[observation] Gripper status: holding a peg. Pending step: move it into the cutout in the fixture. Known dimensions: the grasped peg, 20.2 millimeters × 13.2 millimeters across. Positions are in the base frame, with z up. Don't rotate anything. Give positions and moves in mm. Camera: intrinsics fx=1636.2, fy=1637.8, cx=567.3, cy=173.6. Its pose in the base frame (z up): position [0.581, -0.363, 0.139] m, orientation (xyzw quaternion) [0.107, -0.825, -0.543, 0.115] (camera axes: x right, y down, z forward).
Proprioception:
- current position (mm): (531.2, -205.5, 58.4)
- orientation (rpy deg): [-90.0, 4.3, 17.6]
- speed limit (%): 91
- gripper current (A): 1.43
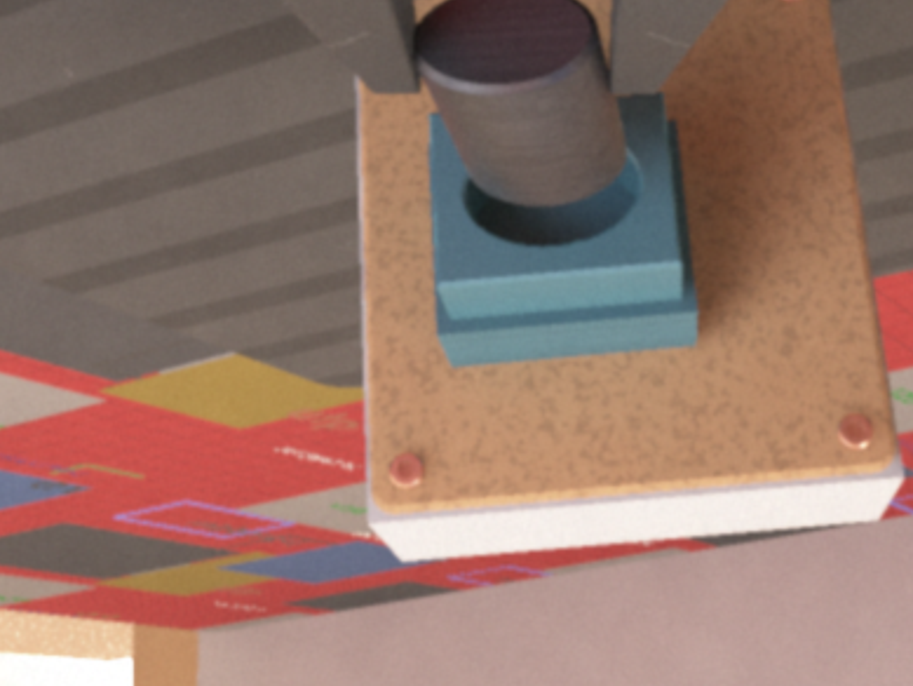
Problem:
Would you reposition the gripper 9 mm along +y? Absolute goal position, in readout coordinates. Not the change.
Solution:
(531.2, -196.5, 58.4)
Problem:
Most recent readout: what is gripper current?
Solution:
1.43 A
